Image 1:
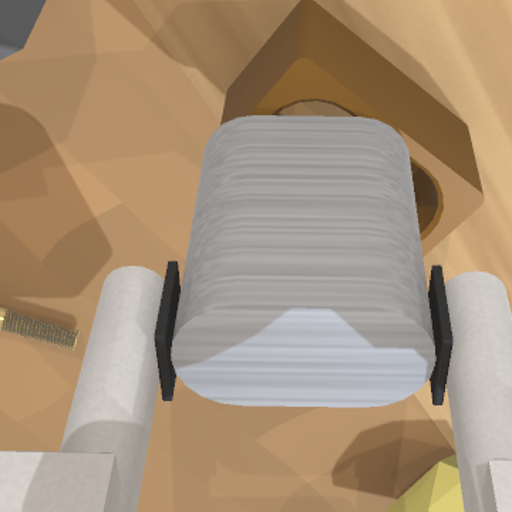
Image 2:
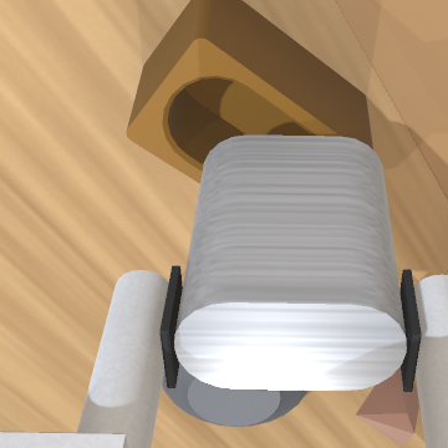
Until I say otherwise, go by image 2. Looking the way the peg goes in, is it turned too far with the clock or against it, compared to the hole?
Against it
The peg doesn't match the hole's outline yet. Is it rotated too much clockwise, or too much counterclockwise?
It's rotated too much counterclockwise.
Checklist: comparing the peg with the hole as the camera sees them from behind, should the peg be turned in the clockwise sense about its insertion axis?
Yes
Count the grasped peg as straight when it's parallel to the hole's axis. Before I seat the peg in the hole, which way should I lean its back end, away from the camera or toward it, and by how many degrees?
Away from the camera, by 2 degrees.
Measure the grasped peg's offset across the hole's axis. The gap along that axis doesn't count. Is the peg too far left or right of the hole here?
right
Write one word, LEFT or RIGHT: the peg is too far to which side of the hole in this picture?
RIGHT
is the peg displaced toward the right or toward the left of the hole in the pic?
toward the right
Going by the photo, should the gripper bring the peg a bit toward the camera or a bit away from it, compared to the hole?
A bit toward the camera, 4.9 mm.
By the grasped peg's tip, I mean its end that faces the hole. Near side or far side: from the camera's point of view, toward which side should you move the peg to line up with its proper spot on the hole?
Near side
